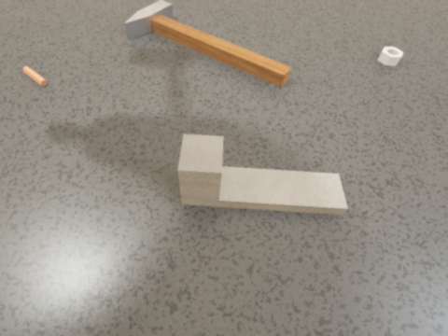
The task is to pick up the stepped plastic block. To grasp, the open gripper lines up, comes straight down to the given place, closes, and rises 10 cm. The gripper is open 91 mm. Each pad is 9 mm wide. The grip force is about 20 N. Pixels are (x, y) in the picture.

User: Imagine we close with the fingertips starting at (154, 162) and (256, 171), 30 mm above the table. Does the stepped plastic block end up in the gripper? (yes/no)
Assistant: yes
